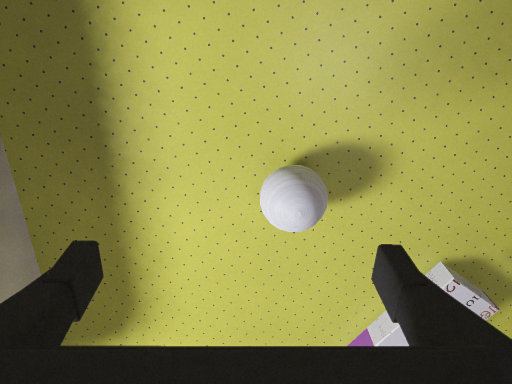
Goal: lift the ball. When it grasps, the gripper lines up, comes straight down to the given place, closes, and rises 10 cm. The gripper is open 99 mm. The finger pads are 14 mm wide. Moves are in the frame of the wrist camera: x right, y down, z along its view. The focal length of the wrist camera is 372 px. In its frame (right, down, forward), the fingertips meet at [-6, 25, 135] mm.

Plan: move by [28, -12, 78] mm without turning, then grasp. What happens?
It slips out of the fingers as they lift.

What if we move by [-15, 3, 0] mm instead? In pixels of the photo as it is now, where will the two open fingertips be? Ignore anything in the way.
[60, 266] and [333, 269]

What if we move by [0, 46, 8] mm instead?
[110, 375] and [367, 375]
